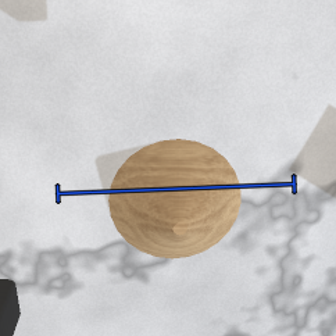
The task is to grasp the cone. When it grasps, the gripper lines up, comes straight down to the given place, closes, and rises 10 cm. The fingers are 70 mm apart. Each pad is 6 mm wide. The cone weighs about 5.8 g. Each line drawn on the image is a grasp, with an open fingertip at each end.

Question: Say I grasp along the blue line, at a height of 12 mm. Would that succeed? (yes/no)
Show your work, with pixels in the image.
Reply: Open fingertips: [57, 193] and [294, 184]
Way in: clear.
The fingers overlap it by 3 mm from their tips.
They meet a corner or a slope.
That's too steep for friction to hold.
Answer: no
